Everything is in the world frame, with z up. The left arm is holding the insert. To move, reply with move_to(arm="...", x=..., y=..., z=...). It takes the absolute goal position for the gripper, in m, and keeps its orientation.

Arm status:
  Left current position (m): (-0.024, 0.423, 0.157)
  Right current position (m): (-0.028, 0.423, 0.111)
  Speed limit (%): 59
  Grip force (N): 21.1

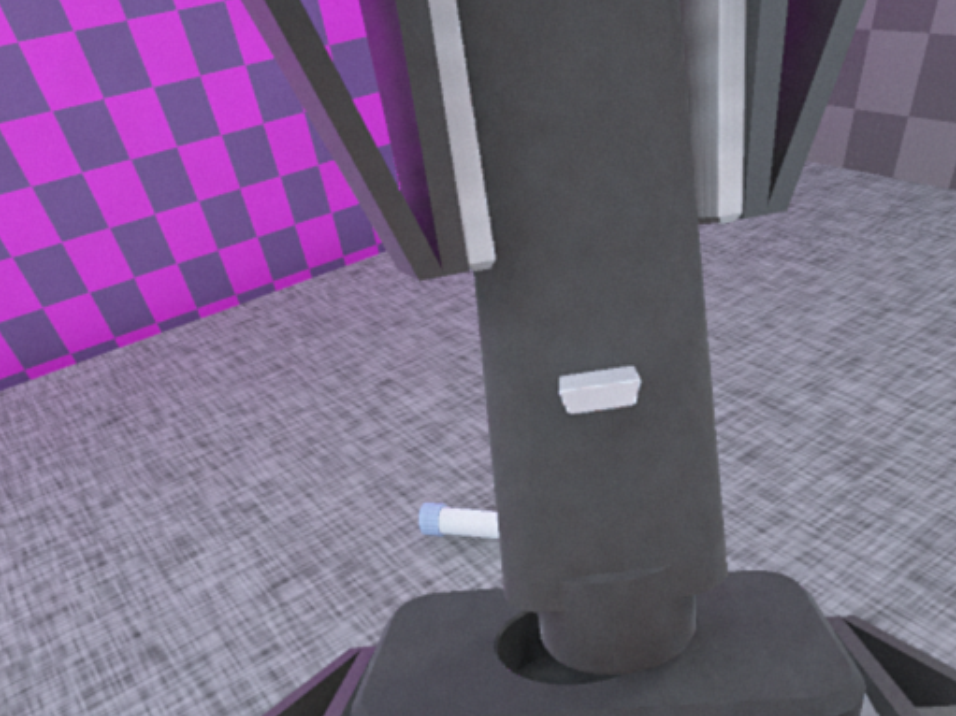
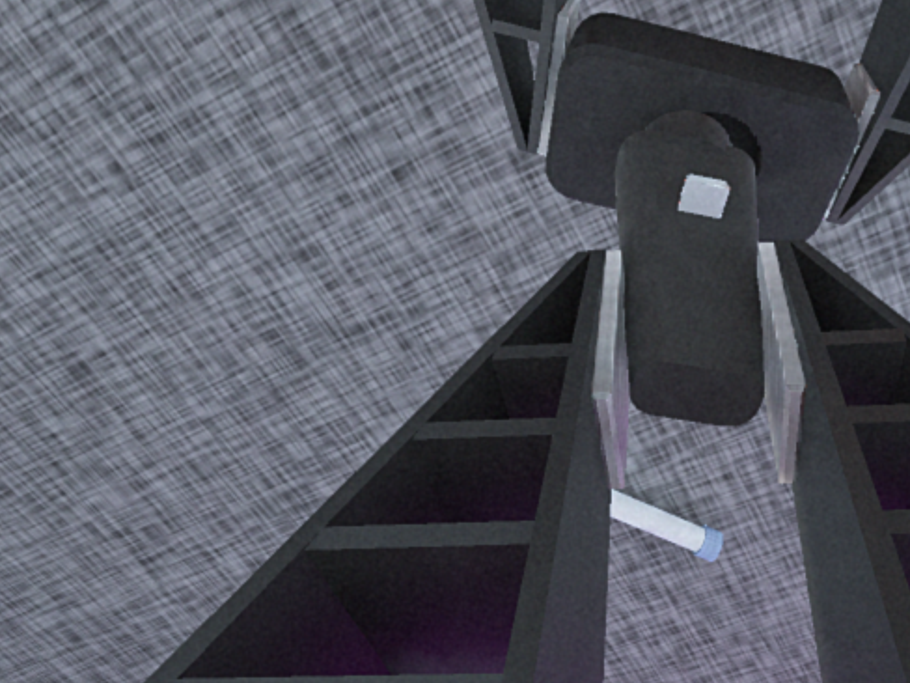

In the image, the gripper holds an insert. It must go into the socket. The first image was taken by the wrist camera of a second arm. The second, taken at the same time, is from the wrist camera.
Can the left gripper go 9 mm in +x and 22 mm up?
move_to(arm="left", x=-0.015, y=0.423, z=0.179)
